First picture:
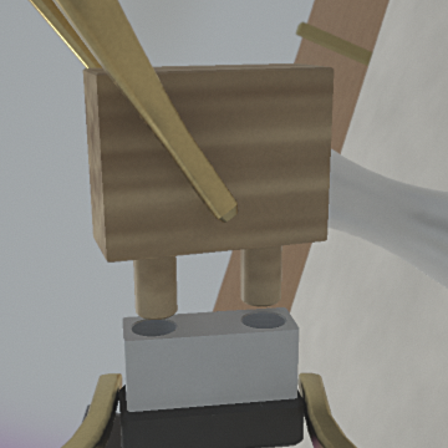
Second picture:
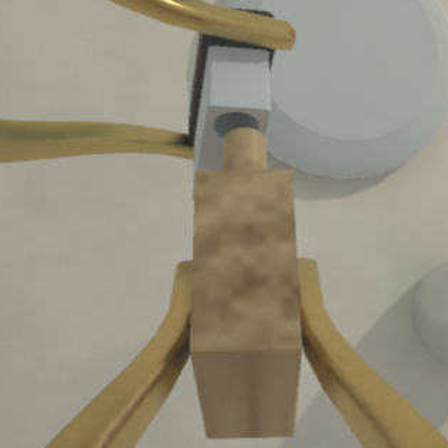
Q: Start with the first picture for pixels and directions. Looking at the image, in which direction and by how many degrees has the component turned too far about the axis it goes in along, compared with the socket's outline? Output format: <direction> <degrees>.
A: counterclockwise 9

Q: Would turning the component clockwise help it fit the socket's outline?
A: Yes.

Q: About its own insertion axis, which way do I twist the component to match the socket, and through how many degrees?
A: Clockwise, through 9 degrees.

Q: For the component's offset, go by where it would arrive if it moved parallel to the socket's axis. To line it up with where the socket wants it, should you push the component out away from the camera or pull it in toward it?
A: Pull in

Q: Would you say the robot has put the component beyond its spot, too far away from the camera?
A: Yes

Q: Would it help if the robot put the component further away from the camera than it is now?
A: No
